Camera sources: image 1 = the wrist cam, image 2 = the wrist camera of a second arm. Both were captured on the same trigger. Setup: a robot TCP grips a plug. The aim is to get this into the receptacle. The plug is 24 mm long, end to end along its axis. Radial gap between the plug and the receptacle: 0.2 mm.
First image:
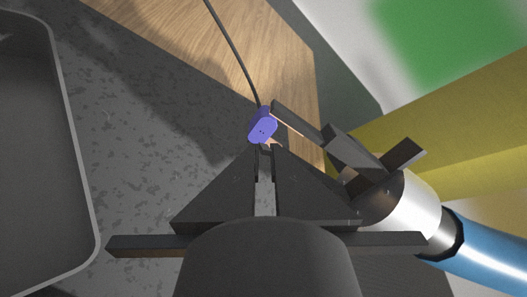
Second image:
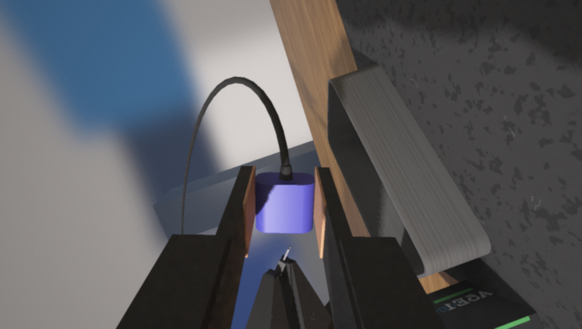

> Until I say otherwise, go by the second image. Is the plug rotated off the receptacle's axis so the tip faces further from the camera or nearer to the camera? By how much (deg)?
nearer, 2°
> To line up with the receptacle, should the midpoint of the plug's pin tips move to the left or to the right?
left
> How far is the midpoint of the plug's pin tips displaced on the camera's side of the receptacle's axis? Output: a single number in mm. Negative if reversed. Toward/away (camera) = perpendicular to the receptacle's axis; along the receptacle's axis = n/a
0.8
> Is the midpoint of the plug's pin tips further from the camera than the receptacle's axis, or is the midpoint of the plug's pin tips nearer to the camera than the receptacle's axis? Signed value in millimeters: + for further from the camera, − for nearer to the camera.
-0.8
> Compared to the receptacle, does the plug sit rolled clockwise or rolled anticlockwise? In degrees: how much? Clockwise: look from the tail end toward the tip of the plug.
Unclear from this view: somewhere between 15° clockwise and 42° anticlockwise. I'd look again from closer, or from another side.
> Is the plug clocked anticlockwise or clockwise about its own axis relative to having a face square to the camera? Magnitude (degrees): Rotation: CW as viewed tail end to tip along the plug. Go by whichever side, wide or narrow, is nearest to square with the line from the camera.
Can't tell exactly from this view: somewhere between 6° clockwise and 59° anticlockwise. A closer look or another angle would help.
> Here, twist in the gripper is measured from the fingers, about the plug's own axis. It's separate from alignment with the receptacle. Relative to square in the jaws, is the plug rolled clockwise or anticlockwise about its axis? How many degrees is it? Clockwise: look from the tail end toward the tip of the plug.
Hard to tell from this view: somewhere between 45° clockwise and 12° anticlockwise. A closer look or another angle would help.
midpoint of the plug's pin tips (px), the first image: [260, 143]
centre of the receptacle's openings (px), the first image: [261, 132]
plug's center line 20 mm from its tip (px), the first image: [265, 150]
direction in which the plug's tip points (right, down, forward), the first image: [-0.17, -0.28, 0.95]
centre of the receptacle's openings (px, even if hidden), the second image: [285, 224]
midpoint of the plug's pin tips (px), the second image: [289, 247]
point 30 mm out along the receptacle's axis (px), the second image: [284, 277]
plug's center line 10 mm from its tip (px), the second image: [282, 263]
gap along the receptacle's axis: 12.0 mm
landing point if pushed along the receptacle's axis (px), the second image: [290, 225]
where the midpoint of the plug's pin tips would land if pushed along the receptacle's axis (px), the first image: [260, 134]
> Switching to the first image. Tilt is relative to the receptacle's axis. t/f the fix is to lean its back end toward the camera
false
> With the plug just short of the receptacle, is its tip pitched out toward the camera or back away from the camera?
Back away from the camera
